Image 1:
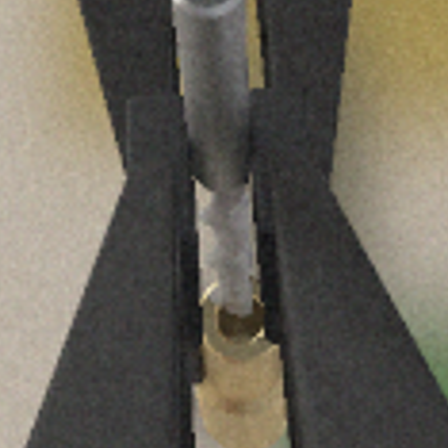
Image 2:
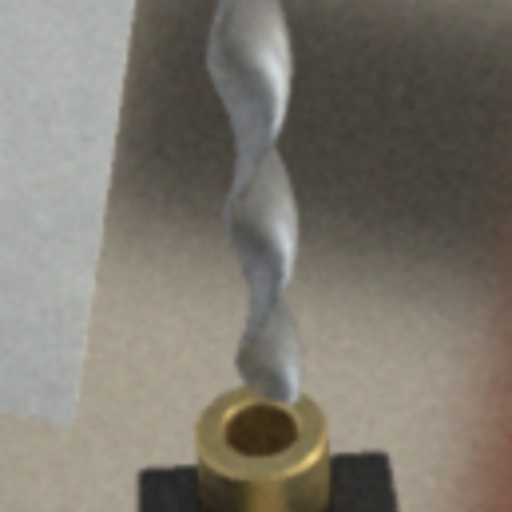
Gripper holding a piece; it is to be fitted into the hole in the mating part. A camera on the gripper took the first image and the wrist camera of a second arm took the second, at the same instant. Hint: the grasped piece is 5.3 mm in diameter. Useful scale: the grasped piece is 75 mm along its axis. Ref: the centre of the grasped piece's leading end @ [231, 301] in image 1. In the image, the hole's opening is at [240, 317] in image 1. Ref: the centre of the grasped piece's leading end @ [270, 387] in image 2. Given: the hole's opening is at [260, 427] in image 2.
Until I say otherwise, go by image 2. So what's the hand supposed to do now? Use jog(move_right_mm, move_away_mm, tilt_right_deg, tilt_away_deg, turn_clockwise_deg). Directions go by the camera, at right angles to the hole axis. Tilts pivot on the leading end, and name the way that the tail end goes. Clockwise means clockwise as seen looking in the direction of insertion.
jog(-1.0, 0.6, 0, 0, 0)
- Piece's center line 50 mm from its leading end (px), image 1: [218, 129]
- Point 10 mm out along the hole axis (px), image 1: [239, 293]
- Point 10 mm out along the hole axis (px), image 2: [253, 336]
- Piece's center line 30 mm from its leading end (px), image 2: [248, 46]
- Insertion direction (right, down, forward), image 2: [0.06, 0.75, 0.66]
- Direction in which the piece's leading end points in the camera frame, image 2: [0.06, 0.75, 0.66]
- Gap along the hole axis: 5.1 mm
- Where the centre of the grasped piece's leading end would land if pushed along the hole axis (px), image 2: [273, 432]
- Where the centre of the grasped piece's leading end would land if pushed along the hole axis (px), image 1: [232, 313]

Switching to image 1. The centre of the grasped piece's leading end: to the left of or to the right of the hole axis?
Left

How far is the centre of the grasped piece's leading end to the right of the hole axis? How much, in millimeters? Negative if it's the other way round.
-1.0
